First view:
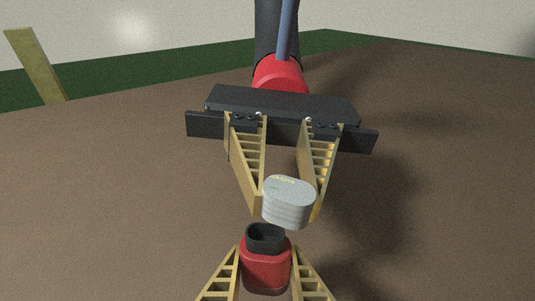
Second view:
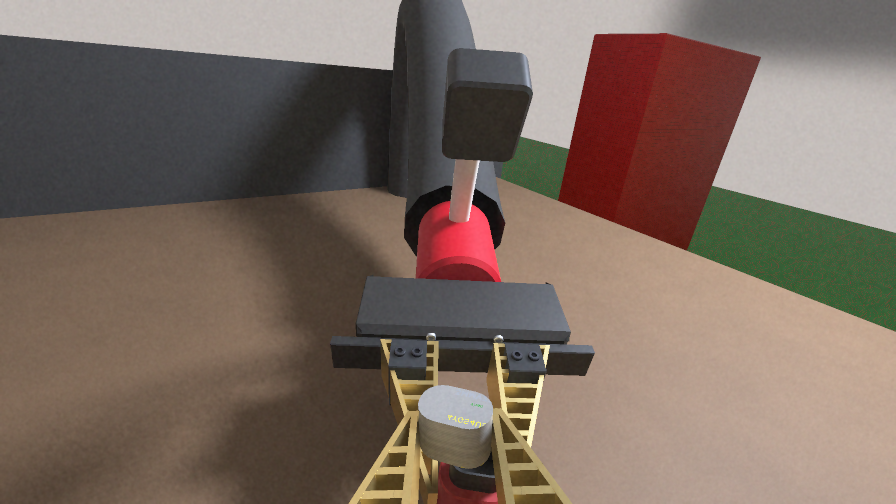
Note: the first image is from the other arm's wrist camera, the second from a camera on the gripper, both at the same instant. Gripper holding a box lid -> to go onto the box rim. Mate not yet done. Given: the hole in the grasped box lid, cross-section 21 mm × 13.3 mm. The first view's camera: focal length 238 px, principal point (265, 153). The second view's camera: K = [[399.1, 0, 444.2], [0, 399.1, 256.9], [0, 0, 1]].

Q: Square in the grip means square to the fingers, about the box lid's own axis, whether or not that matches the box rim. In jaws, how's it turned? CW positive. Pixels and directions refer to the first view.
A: +19°
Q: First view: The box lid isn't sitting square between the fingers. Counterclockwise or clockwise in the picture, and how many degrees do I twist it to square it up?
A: Counterclockwise, 19°
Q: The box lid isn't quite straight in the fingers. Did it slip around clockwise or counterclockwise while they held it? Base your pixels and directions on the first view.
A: It slipped around clockwise, 19 degrees.
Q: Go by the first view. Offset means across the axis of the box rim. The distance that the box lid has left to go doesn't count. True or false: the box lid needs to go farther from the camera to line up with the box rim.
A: False
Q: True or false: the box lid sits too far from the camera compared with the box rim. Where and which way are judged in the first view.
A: True
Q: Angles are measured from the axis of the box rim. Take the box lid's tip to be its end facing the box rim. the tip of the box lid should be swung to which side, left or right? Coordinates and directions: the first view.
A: right
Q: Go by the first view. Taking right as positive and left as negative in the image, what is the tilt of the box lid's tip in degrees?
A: -5°
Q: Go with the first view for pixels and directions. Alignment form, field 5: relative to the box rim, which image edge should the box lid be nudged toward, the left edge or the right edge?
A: Left edge
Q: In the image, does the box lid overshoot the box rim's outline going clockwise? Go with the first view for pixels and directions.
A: Yes.
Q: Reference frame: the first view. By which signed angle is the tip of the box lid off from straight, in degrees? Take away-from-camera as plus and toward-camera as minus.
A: +7°
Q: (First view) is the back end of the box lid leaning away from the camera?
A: no
